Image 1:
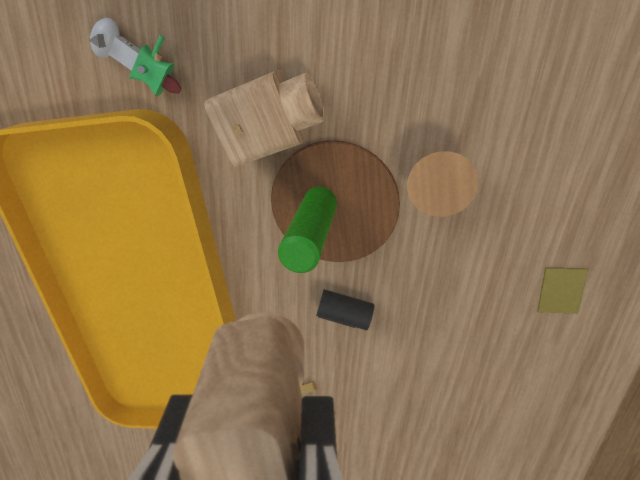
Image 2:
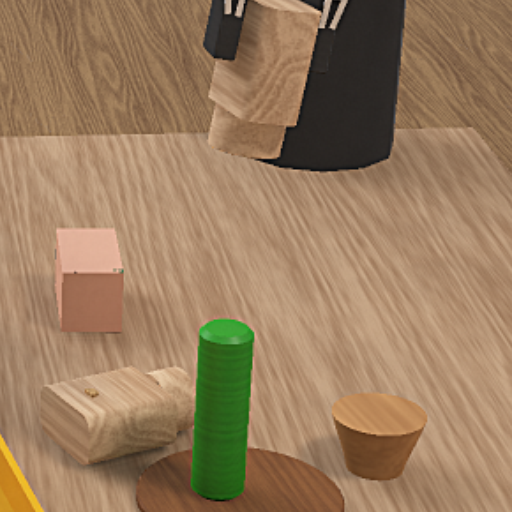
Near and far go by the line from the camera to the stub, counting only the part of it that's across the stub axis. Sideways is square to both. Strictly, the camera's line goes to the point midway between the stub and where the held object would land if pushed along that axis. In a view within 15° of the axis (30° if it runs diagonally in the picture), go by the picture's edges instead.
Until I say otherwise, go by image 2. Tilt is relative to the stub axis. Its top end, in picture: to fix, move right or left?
left
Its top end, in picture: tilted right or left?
right
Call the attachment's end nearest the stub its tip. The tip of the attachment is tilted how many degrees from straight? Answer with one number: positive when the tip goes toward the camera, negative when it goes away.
+7°
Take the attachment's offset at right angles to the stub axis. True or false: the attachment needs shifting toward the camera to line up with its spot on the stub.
True
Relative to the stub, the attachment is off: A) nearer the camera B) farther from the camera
B
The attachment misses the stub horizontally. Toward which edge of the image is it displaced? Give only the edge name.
right
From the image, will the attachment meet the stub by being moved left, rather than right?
Yes
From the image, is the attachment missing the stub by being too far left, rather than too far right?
No
